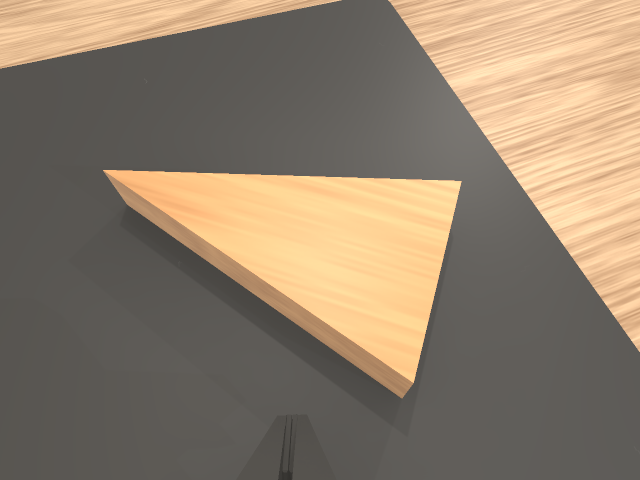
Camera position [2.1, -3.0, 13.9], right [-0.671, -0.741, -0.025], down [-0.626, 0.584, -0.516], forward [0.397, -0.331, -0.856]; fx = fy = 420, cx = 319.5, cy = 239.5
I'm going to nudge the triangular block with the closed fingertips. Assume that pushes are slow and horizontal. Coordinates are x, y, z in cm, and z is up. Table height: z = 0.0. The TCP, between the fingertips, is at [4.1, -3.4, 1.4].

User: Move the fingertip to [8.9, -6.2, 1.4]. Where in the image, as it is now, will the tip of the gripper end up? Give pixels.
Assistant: [265, 250]

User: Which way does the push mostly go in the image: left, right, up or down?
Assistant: up

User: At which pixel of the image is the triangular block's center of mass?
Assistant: [315, 248]

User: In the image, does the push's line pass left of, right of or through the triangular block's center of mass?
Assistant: Left of it

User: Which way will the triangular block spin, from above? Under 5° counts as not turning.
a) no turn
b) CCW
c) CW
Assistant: c

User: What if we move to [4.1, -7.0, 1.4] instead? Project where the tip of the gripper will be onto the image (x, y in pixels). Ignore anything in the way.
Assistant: [383, 335]

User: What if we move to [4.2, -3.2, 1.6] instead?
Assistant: [285, 419]
